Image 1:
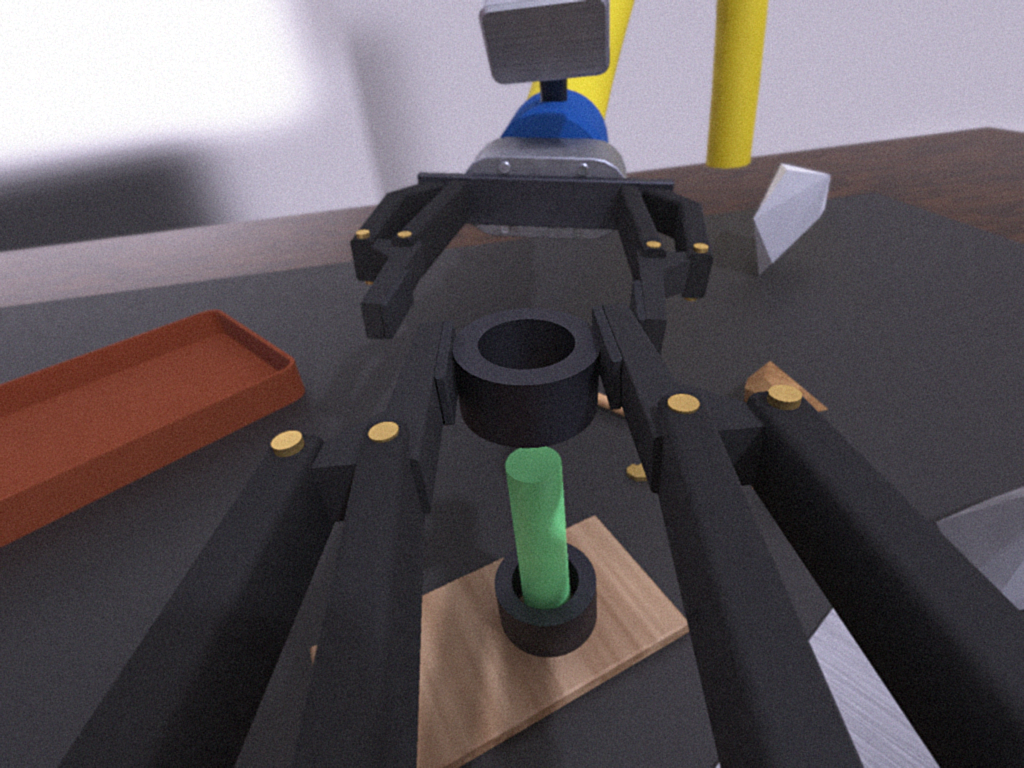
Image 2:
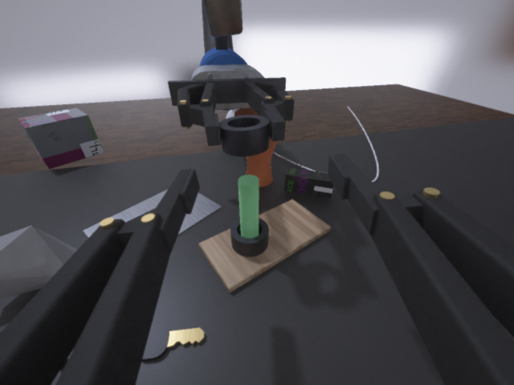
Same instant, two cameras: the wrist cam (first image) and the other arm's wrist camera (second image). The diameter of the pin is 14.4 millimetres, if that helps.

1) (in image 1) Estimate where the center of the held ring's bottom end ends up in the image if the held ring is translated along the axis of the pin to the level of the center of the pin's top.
(535, 476)

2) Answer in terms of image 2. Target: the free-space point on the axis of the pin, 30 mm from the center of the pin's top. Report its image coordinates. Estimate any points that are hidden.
(247, 138)

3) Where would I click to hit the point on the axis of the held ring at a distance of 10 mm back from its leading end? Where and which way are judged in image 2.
(244, 131)

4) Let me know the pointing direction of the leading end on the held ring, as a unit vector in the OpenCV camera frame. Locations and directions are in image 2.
[0.05, 0.83, 0.55]

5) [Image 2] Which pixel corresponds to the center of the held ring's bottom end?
(246, 146)

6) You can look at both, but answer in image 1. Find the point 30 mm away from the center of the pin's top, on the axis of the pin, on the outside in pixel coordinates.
(523, 362)

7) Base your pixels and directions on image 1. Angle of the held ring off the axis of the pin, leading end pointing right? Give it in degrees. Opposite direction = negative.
-3

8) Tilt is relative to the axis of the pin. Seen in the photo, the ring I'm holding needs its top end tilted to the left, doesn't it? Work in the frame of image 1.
Yes

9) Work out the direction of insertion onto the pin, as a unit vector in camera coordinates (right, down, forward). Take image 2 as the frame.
[0.00, 0.81, 0.58]

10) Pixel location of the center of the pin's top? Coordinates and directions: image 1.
(533, 463)

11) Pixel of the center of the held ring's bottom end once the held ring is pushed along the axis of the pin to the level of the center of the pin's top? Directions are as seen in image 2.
(246, 176)

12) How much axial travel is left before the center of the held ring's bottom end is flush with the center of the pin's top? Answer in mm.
22.4 mm

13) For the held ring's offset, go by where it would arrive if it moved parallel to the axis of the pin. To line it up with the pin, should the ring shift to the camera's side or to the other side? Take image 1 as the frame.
the other side

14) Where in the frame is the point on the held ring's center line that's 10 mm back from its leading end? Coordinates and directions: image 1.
(527, 366)

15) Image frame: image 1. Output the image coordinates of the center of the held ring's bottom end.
(528, 403)

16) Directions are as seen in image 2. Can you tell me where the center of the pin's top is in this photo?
(248, 180)

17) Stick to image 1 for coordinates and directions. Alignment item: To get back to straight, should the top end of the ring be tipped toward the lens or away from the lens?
The top end should be tipped 2° away from the lens.

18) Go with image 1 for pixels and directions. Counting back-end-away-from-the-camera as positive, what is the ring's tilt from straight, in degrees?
-2 degrees

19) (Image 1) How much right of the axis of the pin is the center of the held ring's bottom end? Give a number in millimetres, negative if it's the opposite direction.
0.3
